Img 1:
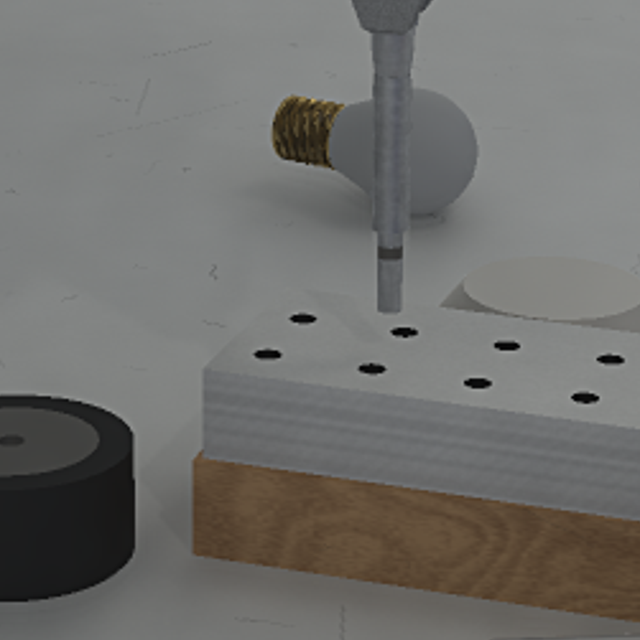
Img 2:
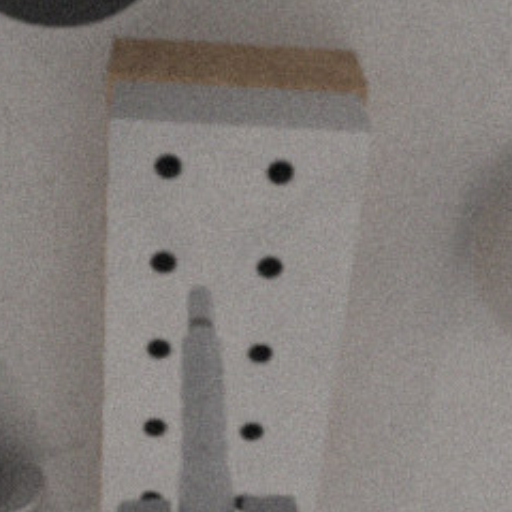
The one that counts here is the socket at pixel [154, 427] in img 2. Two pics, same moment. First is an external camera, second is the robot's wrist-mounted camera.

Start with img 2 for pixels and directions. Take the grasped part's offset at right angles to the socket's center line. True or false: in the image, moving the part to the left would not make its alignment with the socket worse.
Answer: True

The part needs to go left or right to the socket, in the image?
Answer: Left

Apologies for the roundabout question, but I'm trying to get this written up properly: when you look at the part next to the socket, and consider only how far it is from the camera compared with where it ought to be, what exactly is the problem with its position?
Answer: It's too close to the camera
